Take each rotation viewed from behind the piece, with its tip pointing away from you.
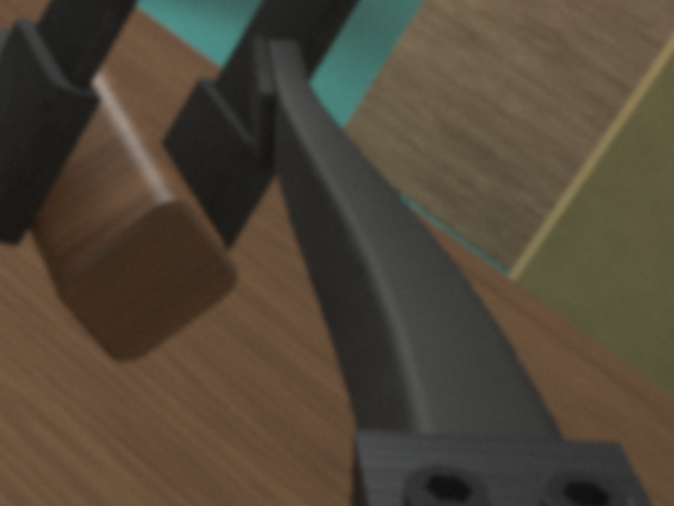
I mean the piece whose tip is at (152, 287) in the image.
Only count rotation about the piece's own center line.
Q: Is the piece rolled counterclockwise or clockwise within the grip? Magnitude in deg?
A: counterclockwise, 30 degrees

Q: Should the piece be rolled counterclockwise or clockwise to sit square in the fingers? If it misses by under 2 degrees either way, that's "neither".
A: clockwise
